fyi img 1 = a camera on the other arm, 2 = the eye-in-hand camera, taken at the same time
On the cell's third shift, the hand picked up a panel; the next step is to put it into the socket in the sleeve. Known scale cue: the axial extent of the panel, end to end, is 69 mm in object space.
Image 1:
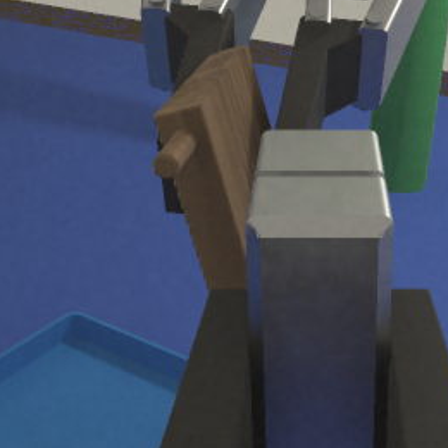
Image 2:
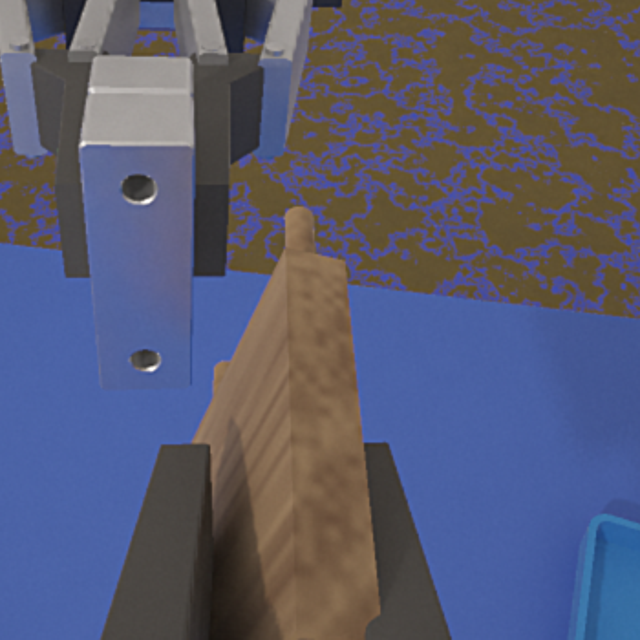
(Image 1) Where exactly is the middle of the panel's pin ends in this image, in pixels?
(200, 278)
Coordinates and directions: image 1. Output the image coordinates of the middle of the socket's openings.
(319, 295)
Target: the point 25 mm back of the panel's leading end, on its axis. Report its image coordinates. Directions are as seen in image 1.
(226, 218)
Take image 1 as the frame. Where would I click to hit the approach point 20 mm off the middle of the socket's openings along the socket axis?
(319, 236)
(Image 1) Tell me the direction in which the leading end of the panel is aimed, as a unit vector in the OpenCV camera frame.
[-0.07, 0.26, -0.96]
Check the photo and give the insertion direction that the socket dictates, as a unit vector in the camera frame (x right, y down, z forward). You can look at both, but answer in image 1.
[0.00, 0.32, -0.95]
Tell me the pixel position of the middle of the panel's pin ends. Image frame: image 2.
(259, 297)
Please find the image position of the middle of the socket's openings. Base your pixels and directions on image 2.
(142, 282)
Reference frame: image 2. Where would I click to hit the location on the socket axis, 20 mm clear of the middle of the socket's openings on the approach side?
(138, 365)
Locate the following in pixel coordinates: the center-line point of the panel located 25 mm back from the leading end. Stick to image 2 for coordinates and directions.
(258, 414)
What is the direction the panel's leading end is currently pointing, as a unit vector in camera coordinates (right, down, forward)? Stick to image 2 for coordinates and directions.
[-0.02, -0.68, 0.74]
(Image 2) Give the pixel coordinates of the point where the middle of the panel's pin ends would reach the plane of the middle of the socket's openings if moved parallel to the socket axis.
(257, 279)
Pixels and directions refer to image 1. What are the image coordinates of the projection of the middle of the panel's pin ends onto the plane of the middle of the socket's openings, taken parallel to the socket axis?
(196, 293)
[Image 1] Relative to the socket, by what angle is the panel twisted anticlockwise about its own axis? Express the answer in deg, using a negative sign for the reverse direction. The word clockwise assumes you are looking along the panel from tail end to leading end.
-14
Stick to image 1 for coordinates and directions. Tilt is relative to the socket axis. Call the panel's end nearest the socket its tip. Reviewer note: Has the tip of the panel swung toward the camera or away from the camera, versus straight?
The tip has swung 3° toward the camera.
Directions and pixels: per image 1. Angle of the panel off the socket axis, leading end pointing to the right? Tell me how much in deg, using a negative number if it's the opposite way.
-5
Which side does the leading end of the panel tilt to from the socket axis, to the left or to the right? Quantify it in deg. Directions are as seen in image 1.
Left, 5°
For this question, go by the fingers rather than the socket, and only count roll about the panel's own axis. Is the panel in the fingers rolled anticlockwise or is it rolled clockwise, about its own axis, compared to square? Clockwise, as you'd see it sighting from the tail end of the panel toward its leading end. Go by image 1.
Clockwise
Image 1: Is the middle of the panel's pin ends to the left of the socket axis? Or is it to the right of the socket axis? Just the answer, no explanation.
Left
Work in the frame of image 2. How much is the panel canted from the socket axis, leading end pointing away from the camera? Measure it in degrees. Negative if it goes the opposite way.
-4
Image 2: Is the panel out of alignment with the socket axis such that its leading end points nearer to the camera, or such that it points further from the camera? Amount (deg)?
Nearer, 4°
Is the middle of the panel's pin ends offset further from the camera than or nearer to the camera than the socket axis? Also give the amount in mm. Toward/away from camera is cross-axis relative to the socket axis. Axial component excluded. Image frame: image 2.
0 mm
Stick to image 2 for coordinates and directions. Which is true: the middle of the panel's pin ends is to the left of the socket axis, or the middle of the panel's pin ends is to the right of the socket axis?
Right
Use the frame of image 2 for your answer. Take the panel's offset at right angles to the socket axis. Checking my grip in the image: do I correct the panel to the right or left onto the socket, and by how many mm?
Left, 21 mm
